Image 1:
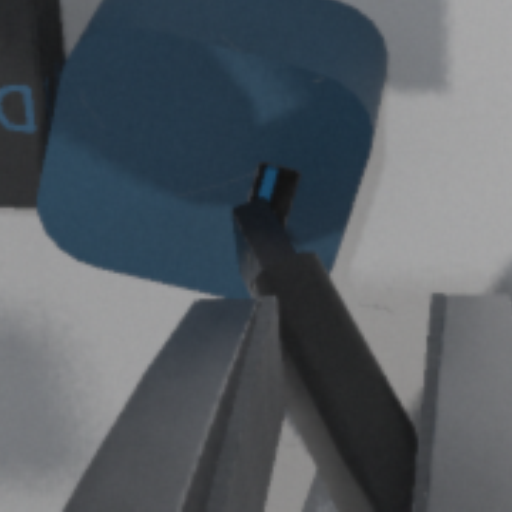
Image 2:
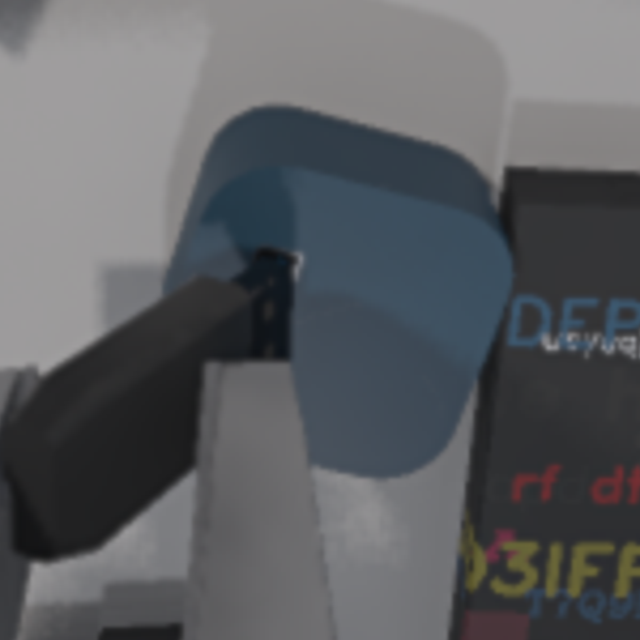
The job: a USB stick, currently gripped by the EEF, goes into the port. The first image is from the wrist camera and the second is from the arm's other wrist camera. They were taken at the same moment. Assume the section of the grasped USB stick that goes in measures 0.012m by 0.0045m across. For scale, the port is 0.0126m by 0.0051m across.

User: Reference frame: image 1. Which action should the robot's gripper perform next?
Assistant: Swing the USB stick's rear end 33° left, pivoting on its tip. Turn it 18° clockwise, as seen from its rear end. Shift the USB stick 1.1 mm right and 1.4 mm to the near side. Then guide it straight in.
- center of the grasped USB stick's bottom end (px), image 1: (251, 233)
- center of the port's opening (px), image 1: (269, 204)
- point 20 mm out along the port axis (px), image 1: (235, 323)
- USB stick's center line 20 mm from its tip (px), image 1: (314, 354)
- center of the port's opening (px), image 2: (265, 295)
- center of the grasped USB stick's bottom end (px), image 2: (277, 308)
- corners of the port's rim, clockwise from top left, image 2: (259, 245), (300, 255), (270, 343), (230, 333)
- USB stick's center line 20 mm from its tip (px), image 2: (179, 381)
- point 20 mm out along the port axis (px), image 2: (266, 402)
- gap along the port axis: 4.3 mm
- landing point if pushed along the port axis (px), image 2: (277, 287)
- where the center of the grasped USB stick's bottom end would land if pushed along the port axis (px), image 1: (258, 210)

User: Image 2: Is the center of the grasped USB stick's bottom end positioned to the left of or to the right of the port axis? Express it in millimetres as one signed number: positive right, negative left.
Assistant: 1.5

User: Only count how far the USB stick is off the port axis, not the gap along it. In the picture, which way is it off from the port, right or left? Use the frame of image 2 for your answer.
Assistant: right
